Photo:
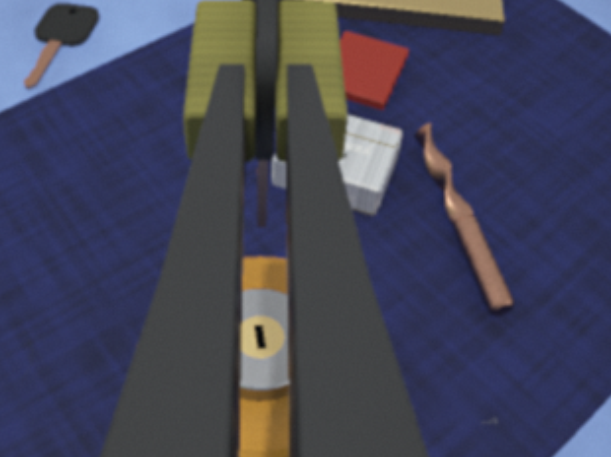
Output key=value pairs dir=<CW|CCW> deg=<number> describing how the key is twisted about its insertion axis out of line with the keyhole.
dir=CW deg=8
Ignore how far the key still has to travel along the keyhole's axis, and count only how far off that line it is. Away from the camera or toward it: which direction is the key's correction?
Away from the camera.
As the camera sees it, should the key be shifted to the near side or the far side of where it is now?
the far side
